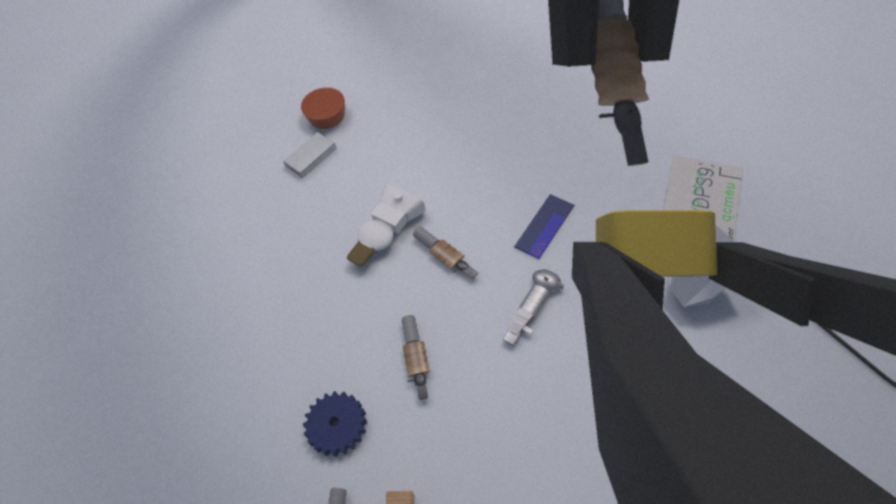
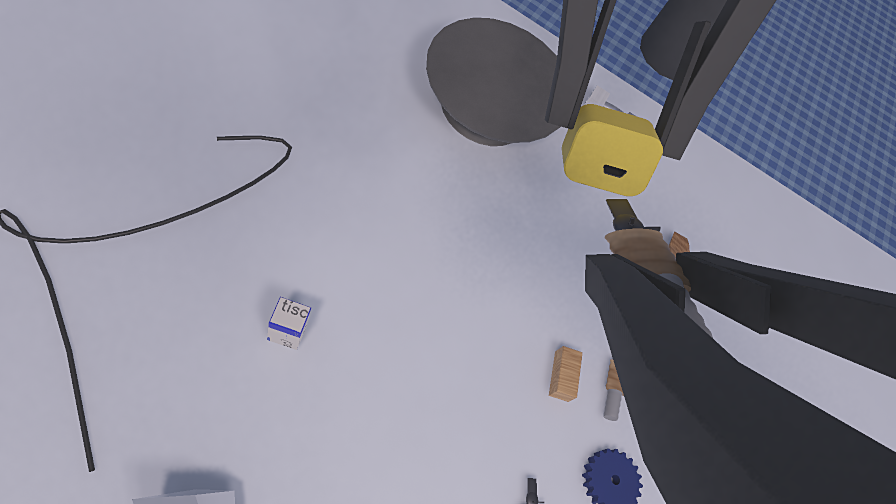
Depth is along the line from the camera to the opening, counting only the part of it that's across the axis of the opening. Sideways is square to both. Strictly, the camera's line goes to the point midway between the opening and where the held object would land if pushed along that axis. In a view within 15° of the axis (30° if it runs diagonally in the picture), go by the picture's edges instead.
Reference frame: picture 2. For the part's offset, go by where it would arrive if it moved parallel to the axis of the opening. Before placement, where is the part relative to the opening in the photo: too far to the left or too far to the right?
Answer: It's too far to the left.

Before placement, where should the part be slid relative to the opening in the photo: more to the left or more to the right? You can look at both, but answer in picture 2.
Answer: It should be slid more to the right.

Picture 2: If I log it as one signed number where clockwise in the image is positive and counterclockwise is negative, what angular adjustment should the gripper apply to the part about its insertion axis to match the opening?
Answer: 14°

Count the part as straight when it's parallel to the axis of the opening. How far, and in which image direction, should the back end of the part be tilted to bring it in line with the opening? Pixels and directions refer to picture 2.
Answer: 7° to the left

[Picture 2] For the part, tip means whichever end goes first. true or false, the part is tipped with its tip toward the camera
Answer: true

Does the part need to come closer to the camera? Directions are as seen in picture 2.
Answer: Yes.

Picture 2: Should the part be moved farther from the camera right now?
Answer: No
